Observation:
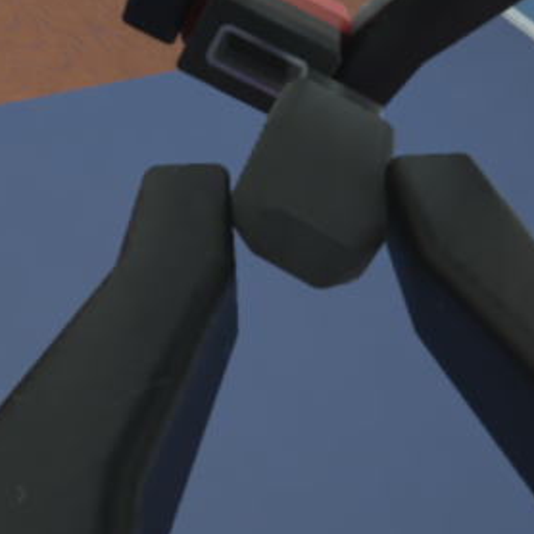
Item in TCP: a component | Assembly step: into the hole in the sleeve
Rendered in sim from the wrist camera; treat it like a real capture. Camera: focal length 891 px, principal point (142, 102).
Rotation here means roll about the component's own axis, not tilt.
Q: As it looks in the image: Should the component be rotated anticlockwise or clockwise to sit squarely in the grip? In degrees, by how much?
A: 28.8° anticlockwise
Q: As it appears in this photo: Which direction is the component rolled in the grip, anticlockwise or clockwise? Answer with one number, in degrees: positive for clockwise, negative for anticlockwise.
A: 28.8
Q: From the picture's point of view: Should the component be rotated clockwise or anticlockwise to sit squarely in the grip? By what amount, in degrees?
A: 28.8° anticlockwise
